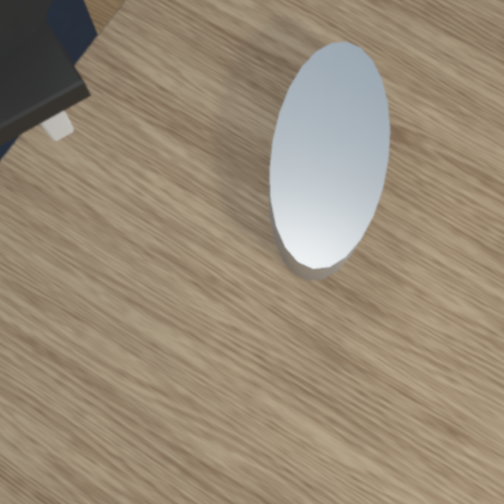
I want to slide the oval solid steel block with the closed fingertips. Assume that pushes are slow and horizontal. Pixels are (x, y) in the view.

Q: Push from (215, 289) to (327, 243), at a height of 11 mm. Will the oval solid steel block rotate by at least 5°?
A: Yes
